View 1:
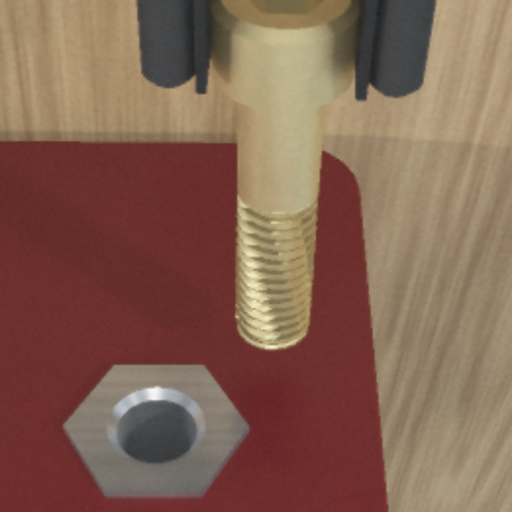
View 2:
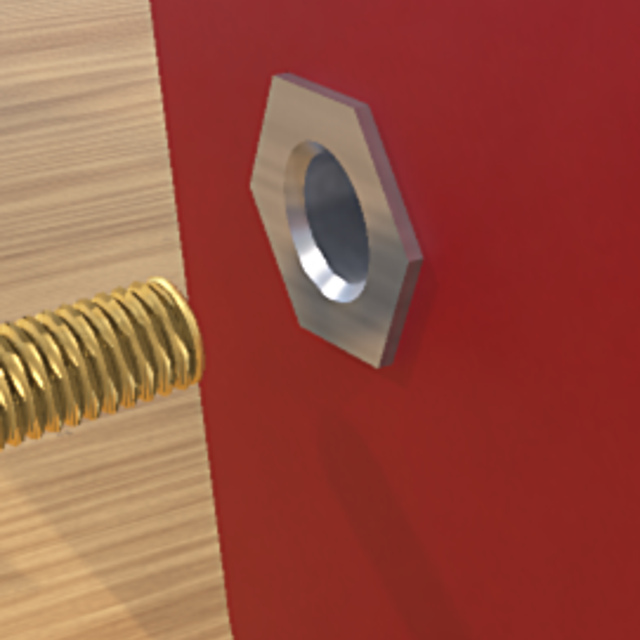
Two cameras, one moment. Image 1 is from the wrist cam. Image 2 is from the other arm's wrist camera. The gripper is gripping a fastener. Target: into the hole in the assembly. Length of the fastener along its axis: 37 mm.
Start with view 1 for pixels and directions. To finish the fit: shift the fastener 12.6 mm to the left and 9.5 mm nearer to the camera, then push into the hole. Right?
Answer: Not yet. Tilt the fastener's tail end 3° nearer to the camera, pivoting on its tip. Then make that move, and push it straight in.
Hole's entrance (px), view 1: [156, 425]
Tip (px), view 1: [272, 325]
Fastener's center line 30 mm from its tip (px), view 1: [282, 68]
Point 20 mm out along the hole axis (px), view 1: [145, 289]
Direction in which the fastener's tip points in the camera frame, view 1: [-0.01, 0.60, 0.80]
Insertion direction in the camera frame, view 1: [-0.01, 0.55, 0.84]
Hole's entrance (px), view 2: [325, 222]
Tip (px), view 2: [178, 329]
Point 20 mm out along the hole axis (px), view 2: [16, 296]
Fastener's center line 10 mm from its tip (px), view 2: [35, 376]
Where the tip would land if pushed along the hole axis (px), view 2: [247, 311]
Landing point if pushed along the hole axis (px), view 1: [270, 357]
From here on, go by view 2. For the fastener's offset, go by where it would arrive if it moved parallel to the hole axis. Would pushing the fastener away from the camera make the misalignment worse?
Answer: Yes
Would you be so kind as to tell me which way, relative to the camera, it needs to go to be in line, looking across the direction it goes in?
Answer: Toward the camera
